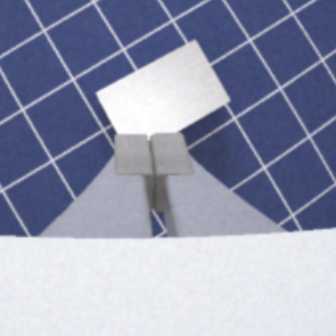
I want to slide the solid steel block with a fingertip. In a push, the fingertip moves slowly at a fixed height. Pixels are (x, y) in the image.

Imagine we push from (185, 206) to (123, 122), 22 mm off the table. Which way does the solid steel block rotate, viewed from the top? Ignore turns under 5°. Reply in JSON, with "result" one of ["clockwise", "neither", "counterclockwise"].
{"result": "clockwise"}

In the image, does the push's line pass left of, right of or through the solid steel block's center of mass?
Left of it

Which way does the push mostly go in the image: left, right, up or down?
up
